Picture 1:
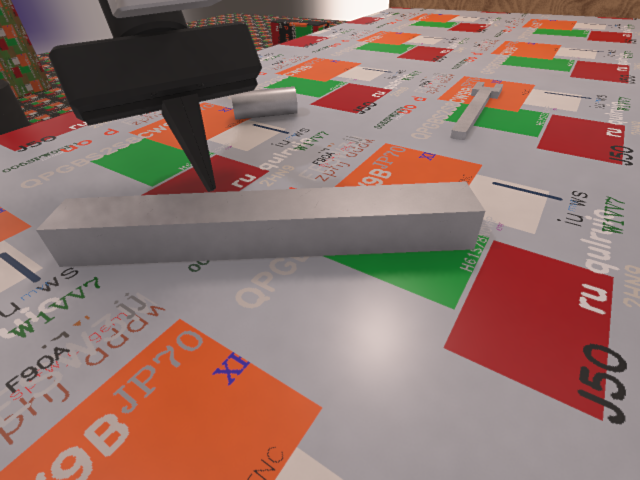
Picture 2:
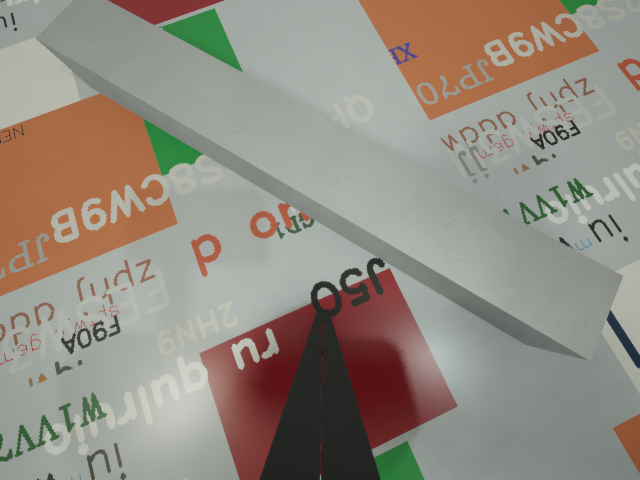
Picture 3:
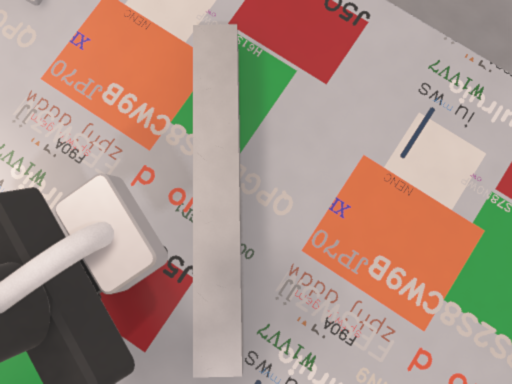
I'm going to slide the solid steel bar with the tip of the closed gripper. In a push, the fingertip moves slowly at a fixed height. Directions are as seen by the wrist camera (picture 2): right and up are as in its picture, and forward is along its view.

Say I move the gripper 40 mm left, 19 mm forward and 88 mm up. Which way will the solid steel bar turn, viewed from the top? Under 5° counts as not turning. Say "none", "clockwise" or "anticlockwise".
clockwise

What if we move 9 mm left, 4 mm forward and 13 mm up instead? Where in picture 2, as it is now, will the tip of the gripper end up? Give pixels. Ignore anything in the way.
(303, 291)
